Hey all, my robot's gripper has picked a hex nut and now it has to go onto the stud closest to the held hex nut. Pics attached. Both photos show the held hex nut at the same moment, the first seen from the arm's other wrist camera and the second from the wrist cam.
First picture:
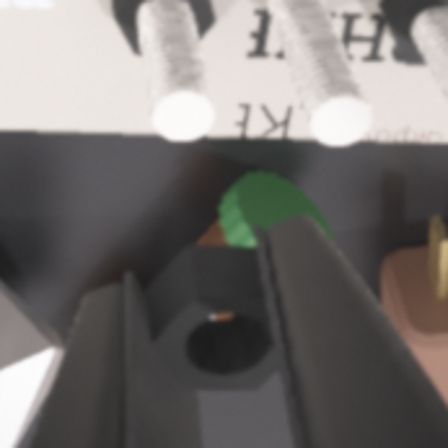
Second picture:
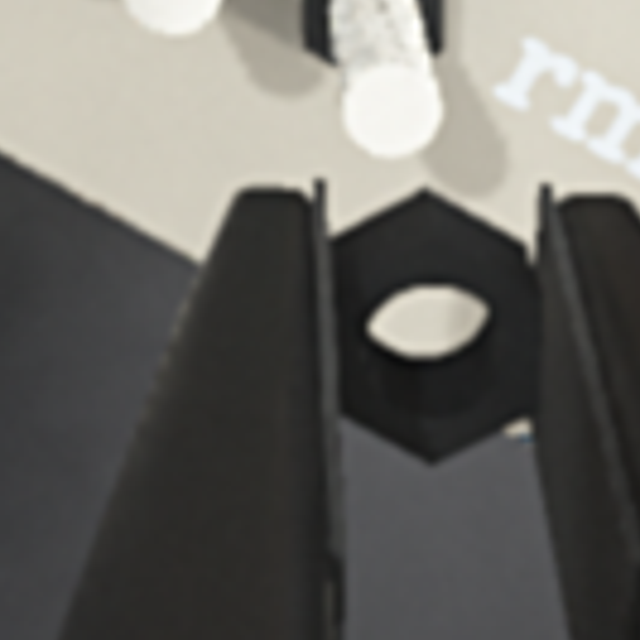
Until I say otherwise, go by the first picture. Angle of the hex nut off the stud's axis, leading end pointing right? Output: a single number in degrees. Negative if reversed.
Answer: 0
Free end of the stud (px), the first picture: [183, 117]
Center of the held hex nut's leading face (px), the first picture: [217, 289]
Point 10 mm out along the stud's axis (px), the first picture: [194, 172]
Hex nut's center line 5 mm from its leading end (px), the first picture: [224, 329]
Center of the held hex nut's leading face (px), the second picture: [423, 293]
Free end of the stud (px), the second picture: [391, 112]
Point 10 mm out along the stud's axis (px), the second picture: [401, 170]
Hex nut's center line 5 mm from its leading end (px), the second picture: [431, 336]
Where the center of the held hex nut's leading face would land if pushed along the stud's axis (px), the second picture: [391, 111]
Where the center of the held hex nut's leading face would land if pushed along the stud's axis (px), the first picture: [184, 117]
